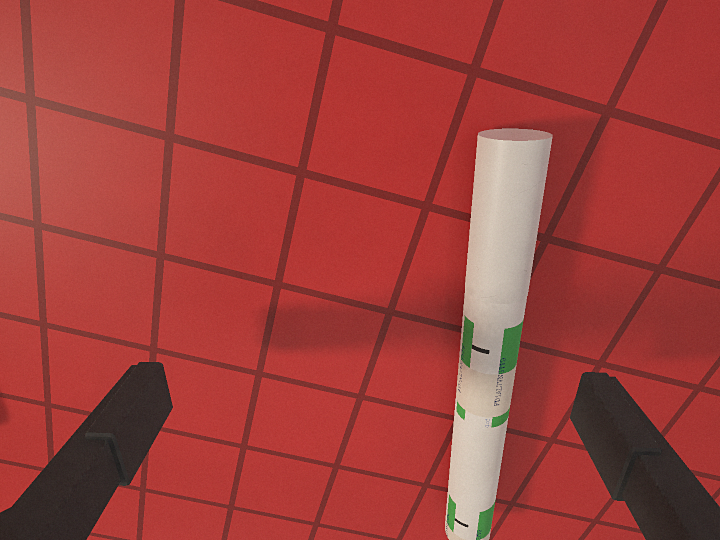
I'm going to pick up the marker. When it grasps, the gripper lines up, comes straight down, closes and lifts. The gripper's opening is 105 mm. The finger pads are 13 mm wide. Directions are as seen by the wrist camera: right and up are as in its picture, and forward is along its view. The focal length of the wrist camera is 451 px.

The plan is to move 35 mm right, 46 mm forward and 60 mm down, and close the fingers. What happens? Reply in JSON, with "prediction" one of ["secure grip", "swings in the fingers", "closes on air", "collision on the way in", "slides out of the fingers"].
{"prediction": "secure grip"}

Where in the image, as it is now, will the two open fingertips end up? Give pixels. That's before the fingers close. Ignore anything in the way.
(318, 518) and (610, 528)
